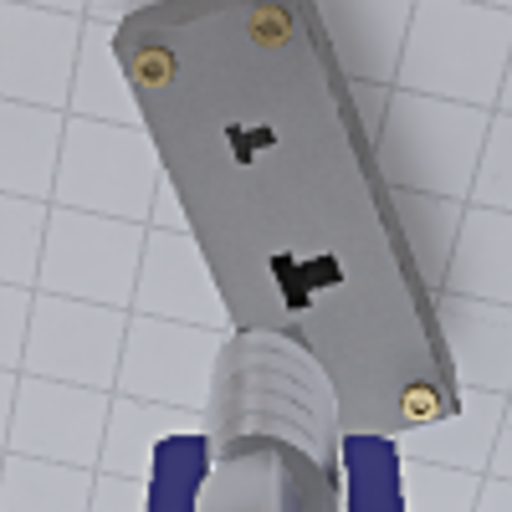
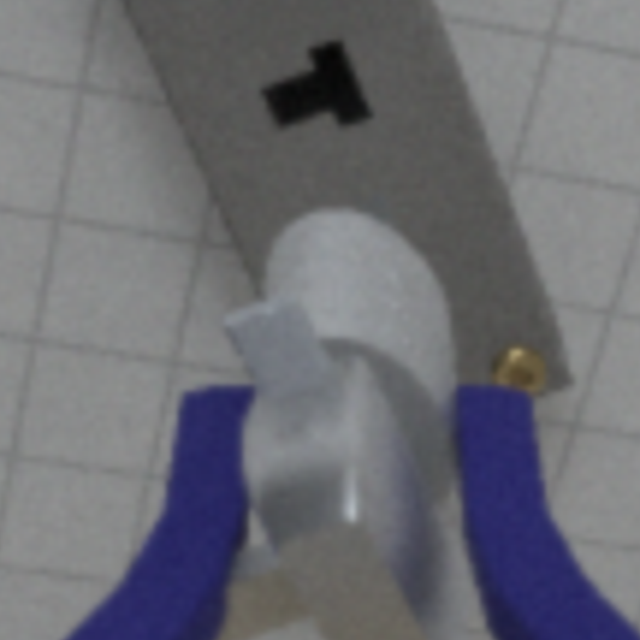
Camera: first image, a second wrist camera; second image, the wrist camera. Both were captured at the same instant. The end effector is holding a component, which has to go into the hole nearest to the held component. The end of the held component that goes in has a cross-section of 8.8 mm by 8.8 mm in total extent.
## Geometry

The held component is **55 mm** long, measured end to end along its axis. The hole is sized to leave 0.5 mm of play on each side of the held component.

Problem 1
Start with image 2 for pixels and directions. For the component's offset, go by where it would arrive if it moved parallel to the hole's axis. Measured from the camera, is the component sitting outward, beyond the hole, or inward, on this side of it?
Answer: Outward
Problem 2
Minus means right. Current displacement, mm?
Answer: -4 mm
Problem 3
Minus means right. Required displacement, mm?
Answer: 4 mm
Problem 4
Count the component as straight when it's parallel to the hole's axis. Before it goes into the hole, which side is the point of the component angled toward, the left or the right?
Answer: It's angled toward the right.
